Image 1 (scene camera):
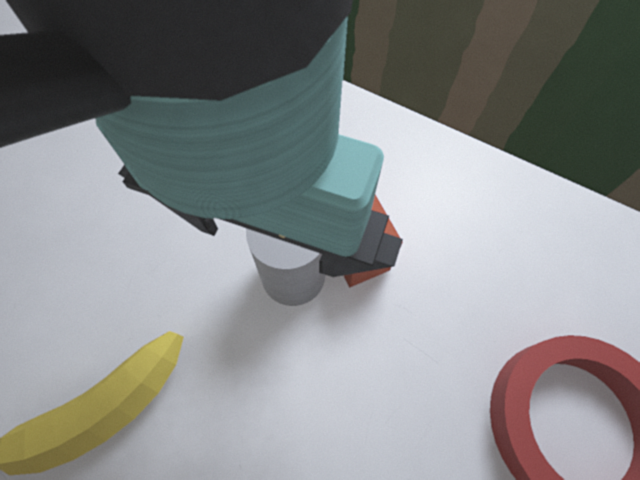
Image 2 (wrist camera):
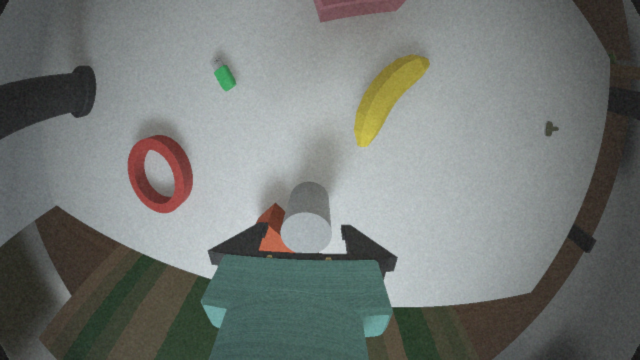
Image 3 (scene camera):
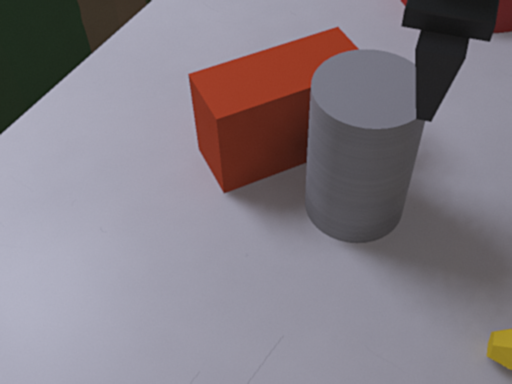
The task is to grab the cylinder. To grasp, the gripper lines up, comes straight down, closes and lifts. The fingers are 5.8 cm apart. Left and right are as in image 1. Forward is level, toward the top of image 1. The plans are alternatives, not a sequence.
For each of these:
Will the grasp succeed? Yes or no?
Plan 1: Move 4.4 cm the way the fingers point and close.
No
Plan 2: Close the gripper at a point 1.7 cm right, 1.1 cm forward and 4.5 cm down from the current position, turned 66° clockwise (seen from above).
No
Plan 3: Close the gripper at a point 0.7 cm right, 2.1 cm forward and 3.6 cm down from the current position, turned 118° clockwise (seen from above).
Yes
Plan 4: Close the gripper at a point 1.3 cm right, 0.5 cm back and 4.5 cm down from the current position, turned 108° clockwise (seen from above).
No
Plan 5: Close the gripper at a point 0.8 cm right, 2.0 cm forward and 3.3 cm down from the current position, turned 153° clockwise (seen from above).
Yes
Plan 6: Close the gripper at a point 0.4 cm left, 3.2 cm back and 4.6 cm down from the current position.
No
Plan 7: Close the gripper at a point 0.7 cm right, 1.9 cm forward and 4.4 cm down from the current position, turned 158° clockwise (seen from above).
Yes
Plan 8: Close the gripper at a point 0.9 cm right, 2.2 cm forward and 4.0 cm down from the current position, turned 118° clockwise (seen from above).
Yes
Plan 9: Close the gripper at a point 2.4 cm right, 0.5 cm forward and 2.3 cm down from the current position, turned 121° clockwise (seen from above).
No
